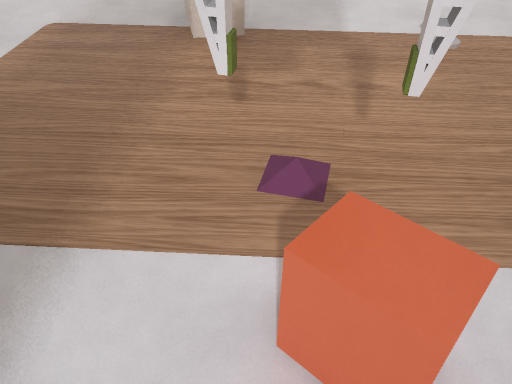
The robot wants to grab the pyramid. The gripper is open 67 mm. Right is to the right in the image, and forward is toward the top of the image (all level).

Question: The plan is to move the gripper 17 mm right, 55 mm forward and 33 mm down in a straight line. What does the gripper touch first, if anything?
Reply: Nothing
